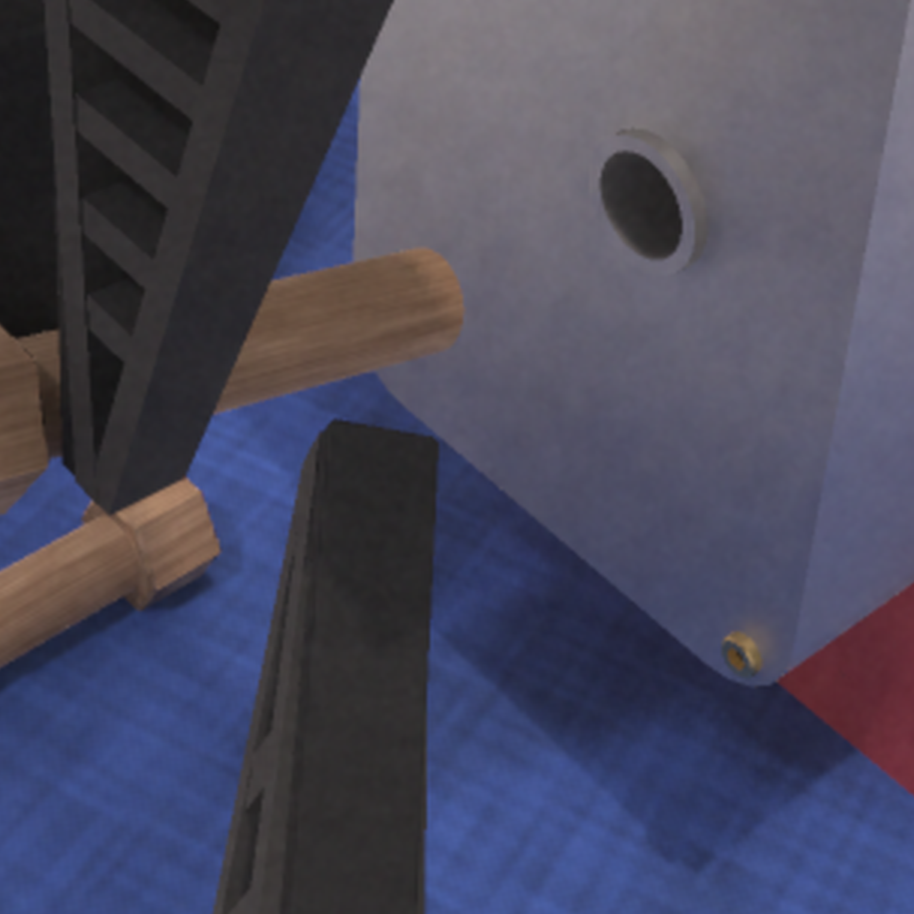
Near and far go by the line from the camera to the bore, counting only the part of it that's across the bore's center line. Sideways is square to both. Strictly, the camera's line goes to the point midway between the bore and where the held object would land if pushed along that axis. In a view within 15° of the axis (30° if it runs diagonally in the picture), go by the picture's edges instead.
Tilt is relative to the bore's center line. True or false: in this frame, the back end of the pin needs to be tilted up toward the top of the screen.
False
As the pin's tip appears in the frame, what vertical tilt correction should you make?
Tip tilted up
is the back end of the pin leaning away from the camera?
no
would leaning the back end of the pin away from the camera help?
yes
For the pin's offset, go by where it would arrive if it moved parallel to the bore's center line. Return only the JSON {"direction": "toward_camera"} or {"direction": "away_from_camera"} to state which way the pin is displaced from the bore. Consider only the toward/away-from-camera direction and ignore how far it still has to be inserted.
{"direction": "away_from_camera"}
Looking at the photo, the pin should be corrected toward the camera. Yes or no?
Yes
